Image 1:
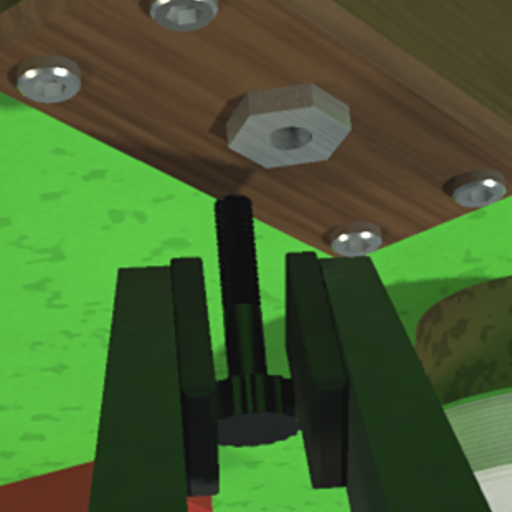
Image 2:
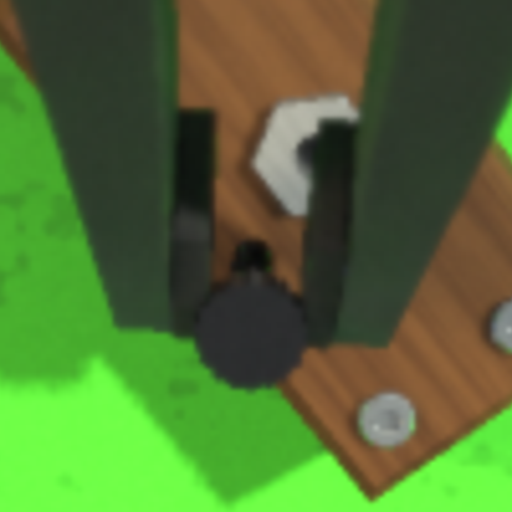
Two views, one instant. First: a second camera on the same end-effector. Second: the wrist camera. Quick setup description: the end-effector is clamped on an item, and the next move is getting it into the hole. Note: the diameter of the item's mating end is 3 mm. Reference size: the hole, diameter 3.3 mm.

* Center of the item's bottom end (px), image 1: (232, 202)
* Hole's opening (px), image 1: (289, 138)
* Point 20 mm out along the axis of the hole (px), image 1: (313, 399)
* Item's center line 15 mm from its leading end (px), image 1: (248, 388)
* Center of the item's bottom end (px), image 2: (252, 257)
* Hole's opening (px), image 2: (317, 157)
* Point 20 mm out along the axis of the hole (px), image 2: (320, 232)
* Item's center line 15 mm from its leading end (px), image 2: (251, 322)
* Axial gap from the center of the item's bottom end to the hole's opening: 1.2 mm
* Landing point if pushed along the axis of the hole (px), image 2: (253, 252)
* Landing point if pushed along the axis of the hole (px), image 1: (231, 188)

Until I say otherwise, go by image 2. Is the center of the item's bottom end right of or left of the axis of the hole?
Left

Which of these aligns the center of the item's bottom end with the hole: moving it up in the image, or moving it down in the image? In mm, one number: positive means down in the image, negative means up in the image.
-6.8

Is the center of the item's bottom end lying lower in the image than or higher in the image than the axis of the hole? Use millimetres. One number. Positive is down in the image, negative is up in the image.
6.8
